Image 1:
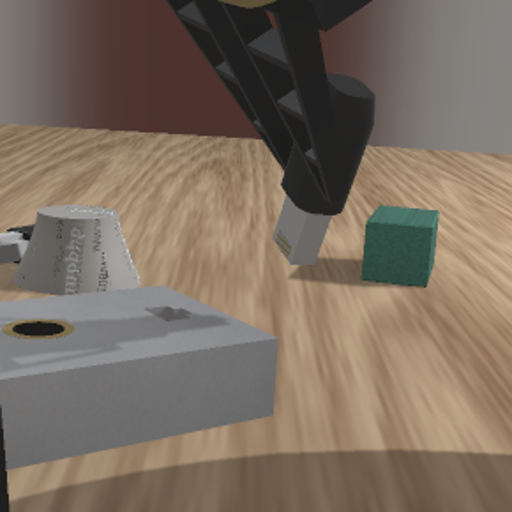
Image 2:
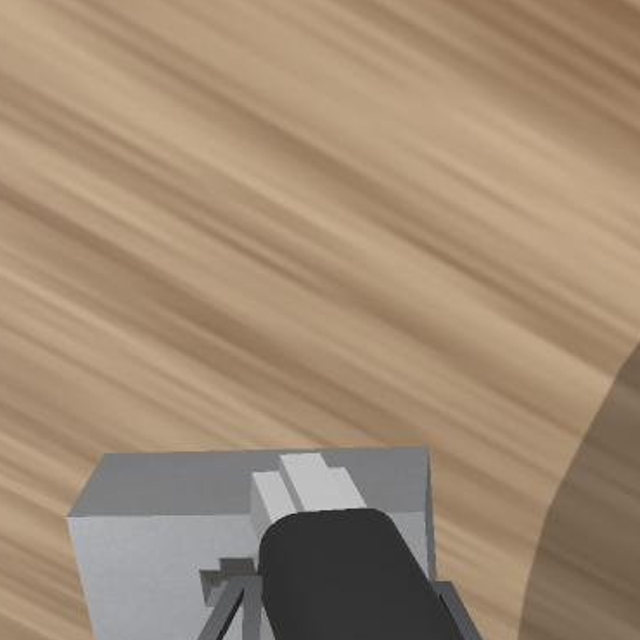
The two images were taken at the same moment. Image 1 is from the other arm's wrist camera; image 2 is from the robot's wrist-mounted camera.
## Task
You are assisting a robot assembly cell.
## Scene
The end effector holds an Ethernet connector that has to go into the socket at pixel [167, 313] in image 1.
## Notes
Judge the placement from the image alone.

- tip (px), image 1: (292, 252)
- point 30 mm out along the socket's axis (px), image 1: (171, 190)
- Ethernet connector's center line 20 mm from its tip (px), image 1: (317, 180)
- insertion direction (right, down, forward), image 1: [-0.06, 0.97, 0.25]
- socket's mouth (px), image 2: (240, 588)
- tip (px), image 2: (296, 492)
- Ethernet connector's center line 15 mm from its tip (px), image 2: (326, 557)
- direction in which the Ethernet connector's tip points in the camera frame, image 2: [-0.22, -0.39, 0.89]
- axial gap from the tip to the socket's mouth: 16.0 mm
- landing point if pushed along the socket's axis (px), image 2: (313, 430)
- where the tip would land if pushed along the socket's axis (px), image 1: (288, 315)
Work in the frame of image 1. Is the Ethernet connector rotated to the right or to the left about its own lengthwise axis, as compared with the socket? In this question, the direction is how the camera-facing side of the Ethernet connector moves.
left
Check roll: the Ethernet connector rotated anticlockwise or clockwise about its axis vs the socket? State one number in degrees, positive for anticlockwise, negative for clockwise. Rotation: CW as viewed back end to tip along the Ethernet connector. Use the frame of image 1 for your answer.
-9
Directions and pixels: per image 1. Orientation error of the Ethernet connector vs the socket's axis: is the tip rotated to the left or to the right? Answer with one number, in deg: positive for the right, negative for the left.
-12
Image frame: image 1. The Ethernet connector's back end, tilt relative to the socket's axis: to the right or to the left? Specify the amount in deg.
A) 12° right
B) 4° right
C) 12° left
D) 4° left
A
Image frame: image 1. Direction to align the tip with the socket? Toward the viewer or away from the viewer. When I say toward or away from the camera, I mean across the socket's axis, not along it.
toward
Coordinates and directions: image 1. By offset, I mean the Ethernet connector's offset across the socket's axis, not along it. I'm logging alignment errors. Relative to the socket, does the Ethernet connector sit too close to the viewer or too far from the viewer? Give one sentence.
It sits too far from the viewer.
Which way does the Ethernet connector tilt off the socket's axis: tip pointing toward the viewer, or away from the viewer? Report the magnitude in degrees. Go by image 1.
17° away
